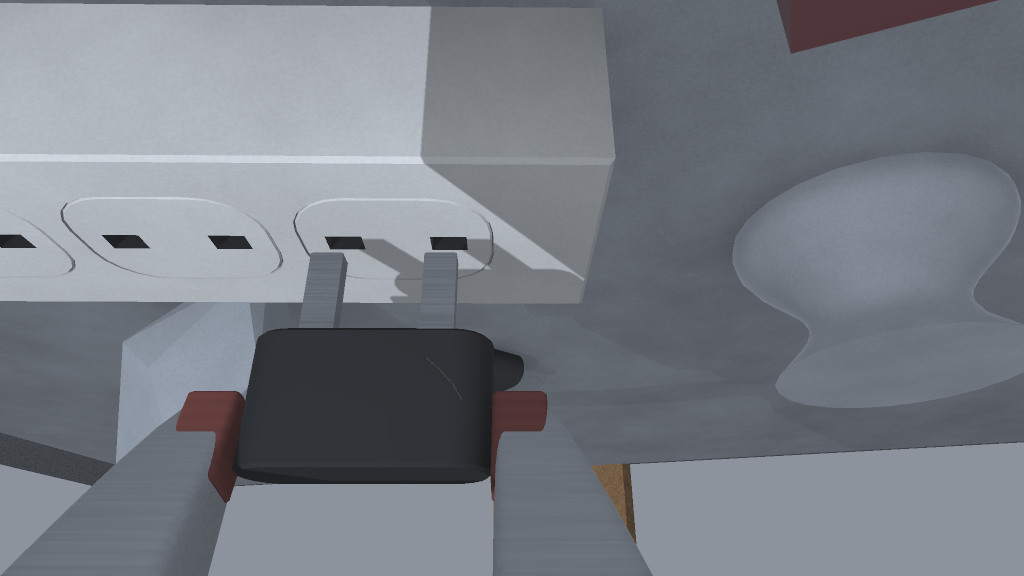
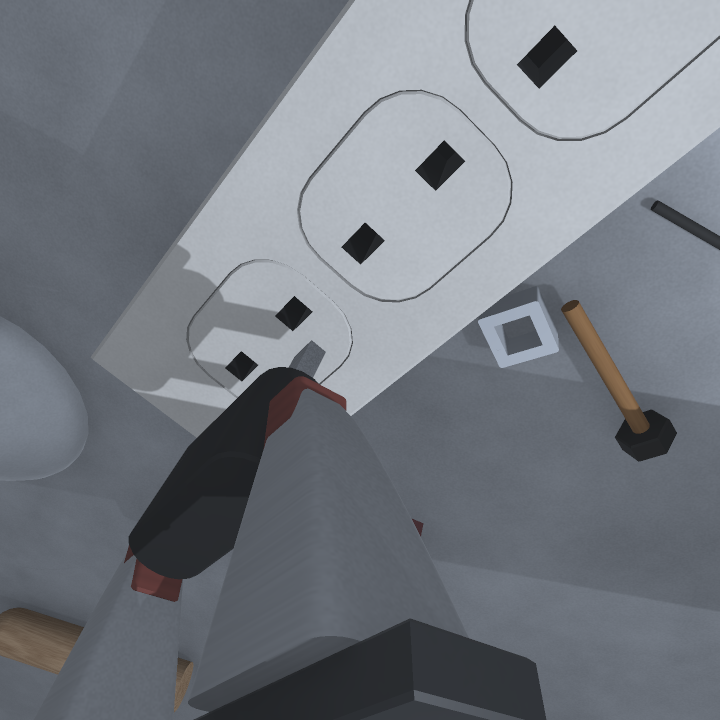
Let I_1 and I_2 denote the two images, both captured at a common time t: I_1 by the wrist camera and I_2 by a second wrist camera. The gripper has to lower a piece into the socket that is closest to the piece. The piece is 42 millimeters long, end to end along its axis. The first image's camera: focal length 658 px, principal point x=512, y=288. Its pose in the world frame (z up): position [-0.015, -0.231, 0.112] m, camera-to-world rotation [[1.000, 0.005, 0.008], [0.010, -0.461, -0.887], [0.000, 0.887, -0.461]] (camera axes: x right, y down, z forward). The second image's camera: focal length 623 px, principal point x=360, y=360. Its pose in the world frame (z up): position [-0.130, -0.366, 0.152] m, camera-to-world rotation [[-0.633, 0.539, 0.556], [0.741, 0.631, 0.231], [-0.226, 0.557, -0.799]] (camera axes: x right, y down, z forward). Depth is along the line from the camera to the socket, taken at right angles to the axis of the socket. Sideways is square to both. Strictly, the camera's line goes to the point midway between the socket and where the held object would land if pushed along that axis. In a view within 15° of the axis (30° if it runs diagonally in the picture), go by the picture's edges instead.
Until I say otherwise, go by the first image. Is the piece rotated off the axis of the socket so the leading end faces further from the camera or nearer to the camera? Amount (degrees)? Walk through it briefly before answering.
If it were straight, the piece would be seen about 60° from end-on
It's seen about 60° from end-on
Its back end leans 60 - 60 = 0°
Final answer: 0°
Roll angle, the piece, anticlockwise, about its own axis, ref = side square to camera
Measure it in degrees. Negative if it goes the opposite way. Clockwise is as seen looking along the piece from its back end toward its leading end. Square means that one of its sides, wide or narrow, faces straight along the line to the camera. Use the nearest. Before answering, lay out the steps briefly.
Across its leading end, its midline runs from x=313, y=256 to x=457, y=256
Square to the camera, that would run from x=311, y=248 to x=457, y=263
So it's rolled about 13° anticlockwise
Final answer: 13
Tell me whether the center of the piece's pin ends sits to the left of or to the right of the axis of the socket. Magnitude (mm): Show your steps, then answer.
Leading end at x=385, y=256, socket at x=397, y=243
Gap along the axis ≈ 7.6 mm
Pushed straight in, it lands at x=389, y=223
Its miss has a component of 10.0 px to the left
Scale that way ≈ 4.91 px/mm
Offset = 10.0 / 4.91 = 2.0 mm
Final answer: 2.0 mm left
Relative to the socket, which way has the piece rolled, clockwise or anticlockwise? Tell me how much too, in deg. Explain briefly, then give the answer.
Across its leading end, its midline runs from x=313, y=256 to x=457, y=256
Matched to the socket, that would run from x=313, y=255 to x=457, y=256
So it's rolled about 1° anticlockwise
Final answer: 1° anticlockwise
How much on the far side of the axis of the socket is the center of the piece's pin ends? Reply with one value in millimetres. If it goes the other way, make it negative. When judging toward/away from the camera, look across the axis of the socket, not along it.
-7.4
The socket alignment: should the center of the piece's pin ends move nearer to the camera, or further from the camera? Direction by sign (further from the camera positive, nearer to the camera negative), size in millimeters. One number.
7.4
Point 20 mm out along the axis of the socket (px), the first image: x=389, y=329
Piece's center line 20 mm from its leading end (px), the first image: x=376, y=350
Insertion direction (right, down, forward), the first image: [0.00, -0.89, 0.46]
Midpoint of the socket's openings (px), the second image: x=266, y=341
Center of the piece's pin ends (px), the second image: x=282, y=379
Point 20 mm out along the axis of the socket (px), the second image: x=233, y=392
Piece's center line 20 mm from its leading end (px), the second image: x=249, y=438
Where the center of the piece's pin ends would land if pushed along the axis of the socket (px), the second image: x=292, y=360
